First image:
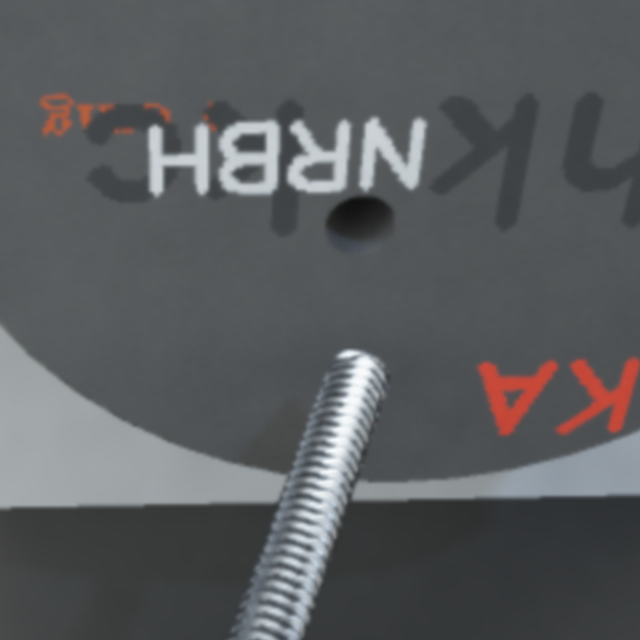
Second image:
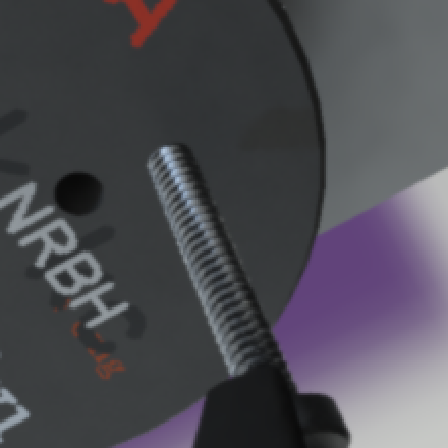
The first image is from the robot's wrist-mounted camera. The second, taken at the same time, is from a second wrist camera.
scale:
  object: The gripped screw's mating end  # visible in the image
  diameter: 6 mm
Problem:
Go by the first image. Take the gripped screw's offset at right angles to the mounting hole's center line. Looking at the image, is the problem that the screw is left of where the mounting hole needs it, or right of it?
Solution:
It's left of it.

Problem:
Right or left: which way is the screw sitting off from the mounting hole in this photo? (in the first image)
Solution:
left

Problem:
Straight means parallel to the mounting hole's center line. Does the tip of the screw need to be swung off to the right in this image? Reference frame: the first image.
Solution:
No.

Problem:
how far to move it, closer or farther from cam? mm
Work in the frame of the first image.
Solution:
closer, 13.2 mm

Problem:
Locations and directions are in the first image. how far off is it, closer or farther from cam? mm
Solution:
farther, 13.2 mm

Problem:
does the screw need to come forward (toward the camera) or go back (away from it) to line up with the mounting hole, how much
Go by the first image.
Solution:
forward, 13.2 mm
